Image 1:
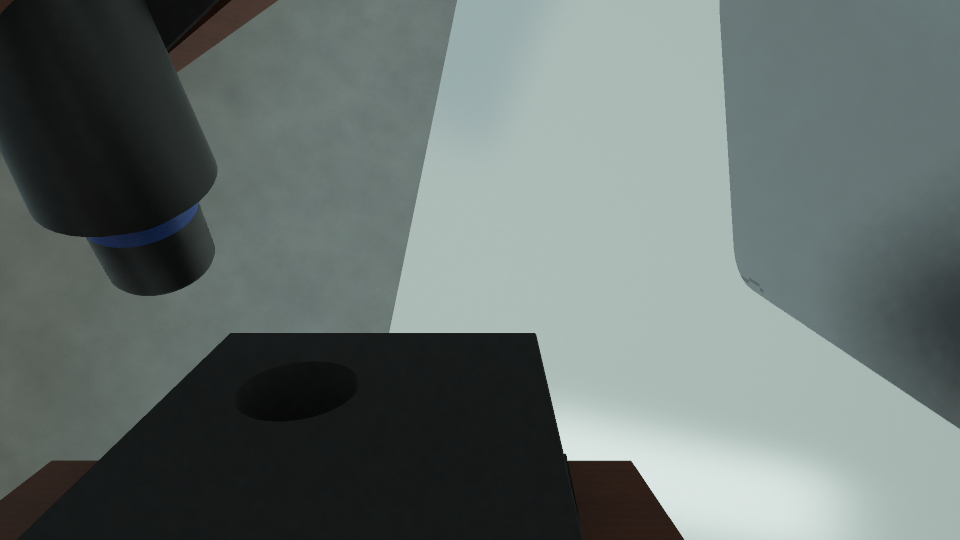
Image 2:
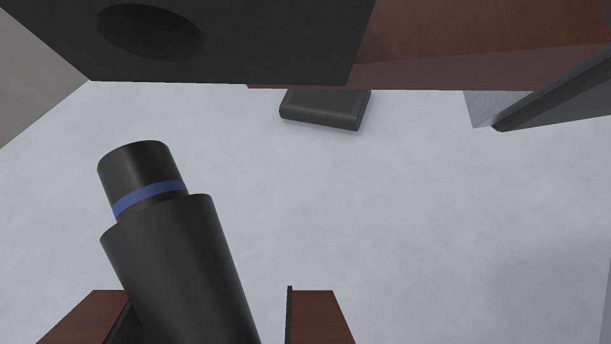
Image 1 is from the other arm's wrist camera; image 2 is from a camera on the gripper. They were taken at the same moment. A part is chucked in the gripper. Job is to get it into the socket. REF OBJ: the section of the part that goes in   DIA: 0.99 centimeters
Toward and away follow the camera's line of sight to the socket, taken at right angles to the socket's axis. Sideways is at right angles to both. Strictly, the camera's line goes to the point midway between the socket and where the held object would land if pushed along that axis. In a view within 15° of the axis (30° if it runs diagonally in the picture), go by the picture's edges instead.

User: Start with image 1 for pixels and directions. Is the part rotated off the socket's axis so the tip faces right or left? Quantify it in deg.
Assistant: 8° right

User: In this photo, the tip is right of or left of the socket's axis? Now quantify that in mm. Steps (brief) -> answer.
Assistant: Tip at (164, 262), socket at (298, 388)
Gap along the axis ≈ 10.2 mm
Pushed straight in, it lands at (180, 353)
Its miss has a component of 111.9 px left
Scale that way ≈ 10.96 px/mm
Offset = 111.9 / 10.96 = 10.2 mm
Answer: 10.2 mm left

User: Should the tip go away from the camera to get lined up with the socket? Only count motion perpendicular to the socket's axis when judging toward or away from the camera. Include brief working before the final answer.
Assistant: Image 1: tip at (164, 262), socket at (298, 388)
Image 2: tip at (133, 157), socket at (154, 36)
Let g be the gap along the axis, d the offset away from image 1's camera, and s the offset to the right in image 1
s ≈ -10.2 mm
In image 1 it looks 14.6 mm out along the axis: 0.89 g + 0.46 d + 0.05 s = 14.6
In image 2 it looks -1.3 mm across the axis (right is positive): -0.68 d - 0.74 s = -1.3
Solving: g = 10.3 mm, d = 13.0 mm
Answer: No

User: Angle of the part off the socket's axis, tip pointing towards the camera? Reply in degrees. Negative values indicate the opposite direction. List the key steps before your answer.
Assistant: If it were straight, the part would be seen about 76° from end-on
It's seen about 51° from end-on
Its rear end leans 76 - 51 = 25° towards the camera, so its tip points away from the camera
Answer: -25
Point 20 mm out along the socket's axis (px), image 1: (275, 174)
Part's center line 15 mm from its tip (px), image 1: (103, 131)
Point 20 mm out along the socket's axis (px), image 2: (137, 221)
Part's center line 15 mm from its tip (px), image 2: (173, 253)
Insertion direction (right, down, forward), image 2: [0.00, -0.98, 0.19]
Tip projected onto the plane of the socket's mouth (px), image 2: (139, 90)

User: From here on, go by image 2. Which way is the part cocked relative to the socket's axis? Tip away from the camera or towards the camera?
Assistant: Away

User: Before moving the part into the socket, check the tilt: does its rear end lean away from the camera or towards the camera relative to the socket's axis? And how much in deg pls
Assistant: 14° towards
